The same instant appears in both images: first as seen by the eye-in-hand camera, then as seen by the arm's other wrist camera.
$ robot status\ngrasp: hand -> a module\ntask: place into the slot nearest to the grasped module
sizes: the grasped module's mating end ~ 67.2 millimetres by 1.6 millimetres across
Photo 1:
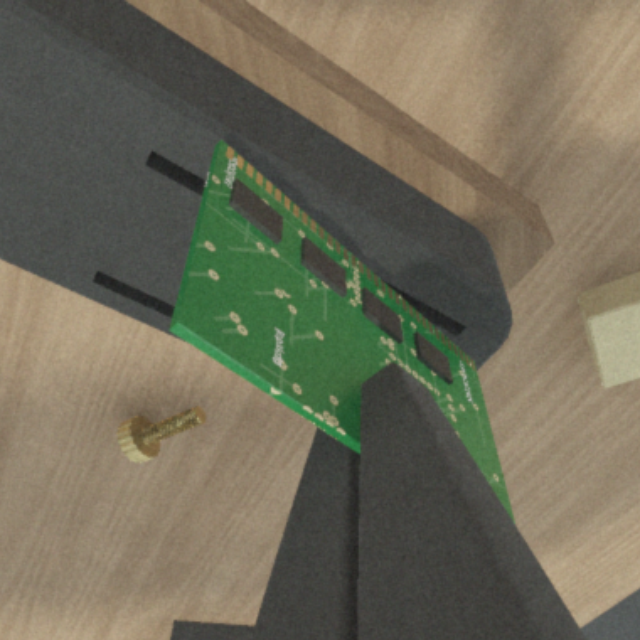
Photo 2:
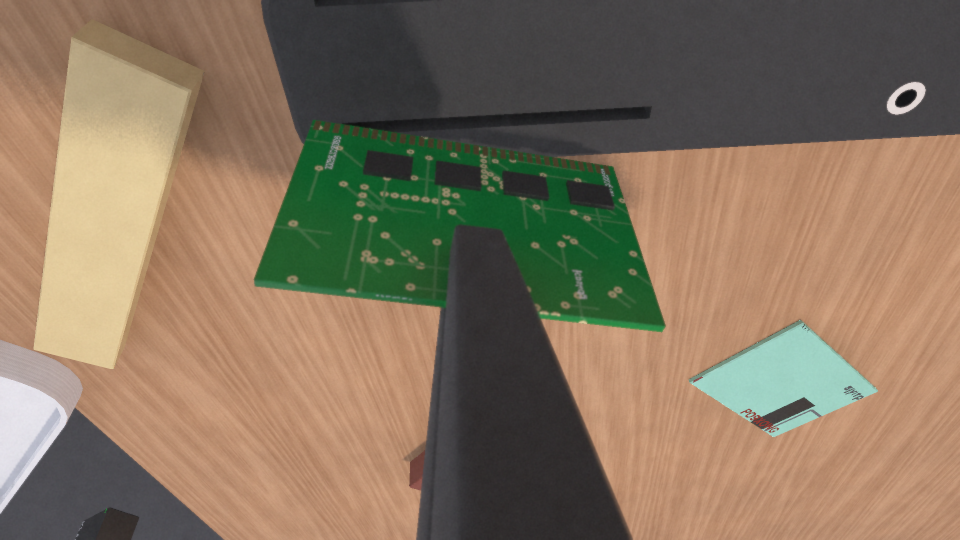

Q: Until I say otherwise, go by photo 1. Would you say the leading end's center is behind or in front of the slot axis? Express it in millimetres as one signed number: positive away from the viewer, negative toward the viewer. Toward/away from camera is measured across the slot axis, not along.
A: +0.6
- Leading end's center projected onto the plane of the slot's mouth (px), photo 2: (467, 136)
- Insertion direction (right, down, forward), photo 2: [-0.05, -0.70, 0.71]
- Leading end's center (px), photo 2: (468, 146)
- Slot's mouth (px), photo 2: (497, 120)
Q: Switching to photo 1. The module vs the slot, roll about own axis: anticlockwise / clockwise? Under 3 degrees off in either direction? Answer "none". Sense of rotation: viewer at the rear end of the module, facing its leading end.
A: Clockwise
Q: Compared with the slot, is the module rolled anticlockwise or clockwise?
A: Clockwise
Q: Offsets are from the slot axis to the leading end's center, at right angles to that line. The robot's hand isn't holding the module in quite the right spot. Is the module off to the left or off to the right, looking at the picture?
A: It's off to the right.
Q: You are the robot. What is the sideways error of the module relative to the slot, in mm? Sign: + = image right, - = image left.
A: +7.7 mm
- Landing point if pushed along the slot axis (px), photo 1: (363, 257)
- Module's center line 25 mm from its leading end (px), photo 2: (469, 217)
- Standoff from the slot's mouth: 4.1 mm
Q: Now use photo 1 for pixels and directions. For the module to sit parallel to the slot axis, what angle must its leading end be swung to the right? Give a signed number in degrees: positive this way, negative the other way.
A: +1
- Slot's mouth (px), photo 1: (322, 254)
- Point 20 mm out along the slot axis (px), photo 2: (504, 172)
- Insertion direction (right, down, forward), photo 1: [-0.05, -0.70, 0.71]
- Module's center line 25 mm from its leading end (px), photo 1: (371, 354)
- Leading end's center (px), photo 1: (363, 268)
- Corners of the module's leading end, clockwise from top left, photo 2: (319, 120), (607, 165), (605, 170), (319, 126)
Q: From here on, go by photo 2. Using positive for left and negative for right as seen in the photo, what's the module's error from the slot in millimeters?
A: +7.0 mm
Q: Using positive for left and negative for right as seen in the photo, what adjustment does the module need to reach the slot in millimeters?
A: -7.0 mm
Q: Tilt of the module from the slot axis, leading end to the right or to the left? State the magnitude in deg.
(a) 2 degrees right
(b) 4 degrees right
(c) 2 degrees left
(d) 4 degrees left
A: a
